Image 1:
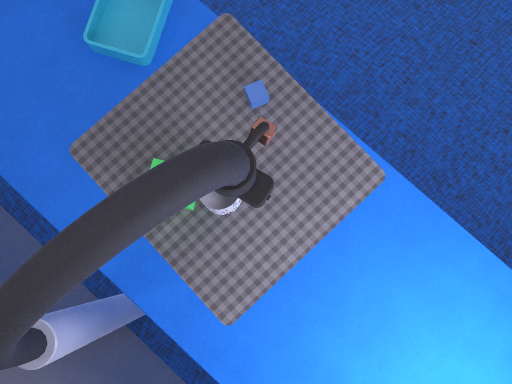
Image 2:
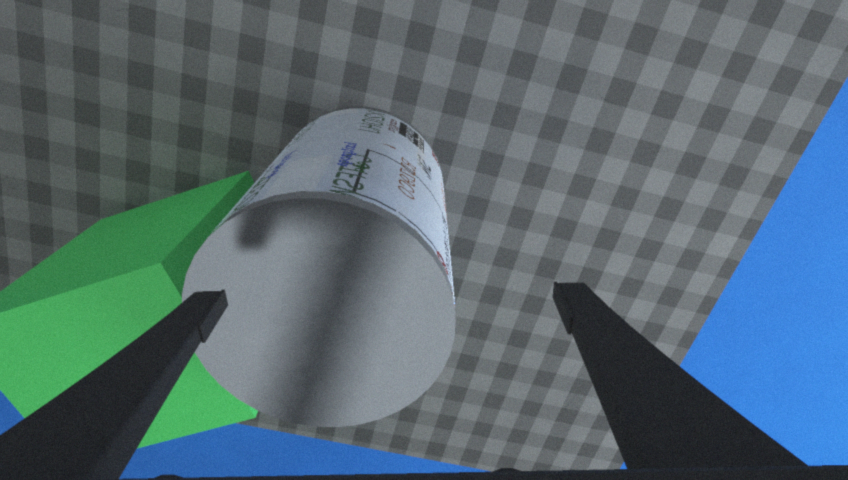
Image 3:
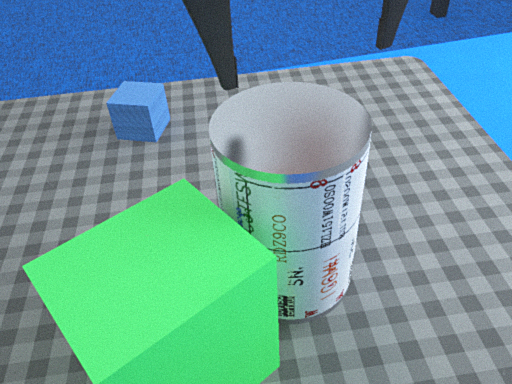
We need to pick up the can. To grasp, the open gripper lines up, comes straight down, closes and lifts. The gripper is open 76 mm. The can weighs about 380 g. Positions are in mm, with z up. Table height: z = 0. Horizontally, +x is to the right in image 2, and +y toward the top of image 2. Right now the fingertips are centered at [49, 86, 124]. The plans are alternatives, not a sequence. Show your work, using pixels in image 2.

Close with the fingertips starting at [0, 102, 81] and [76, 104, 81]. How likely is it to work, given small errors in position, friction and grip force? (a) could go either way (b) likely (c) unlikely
Open fingertips: [231, 169] and [490, 162]
Their height above the table: 81 mm
Way in: clear.
The fingers overlap it by 29 mm from their tips.
They only catch its edge, so the first finger pushes it aside.
Answer: c

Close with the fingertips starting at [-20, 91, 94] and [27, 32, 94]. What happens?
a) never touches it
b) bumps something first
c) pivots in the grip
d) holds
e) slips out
Open fingertips: [147, 219] and [333, 386]
Their height above the table: 94 mm
Way in: a finger hits the can at [322, 425].
Answer: b

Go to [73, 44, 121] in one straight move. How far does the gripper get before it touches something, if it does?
Path of the gripper's tip: [389, 293] to [482, 418]
Height above the table: 124 mm to 121 mm
Nothing is in the way.
Answer: All the way

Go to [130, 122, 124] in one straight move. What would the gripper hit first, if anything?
Path of the gripper's tip: [389, 293] to [784, 138]
Height above the table: 124 mm to 124 mm
Nothing is in the way.
Answer: Nothing

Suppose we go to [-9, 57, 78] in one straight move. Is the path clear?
Path of the gripper's tip: [389, 293] to [228, 294]
Height above the table: 124 mm to 78 mm
After 25 mm, a finger hits the can at [182, 304].
Answer: No.
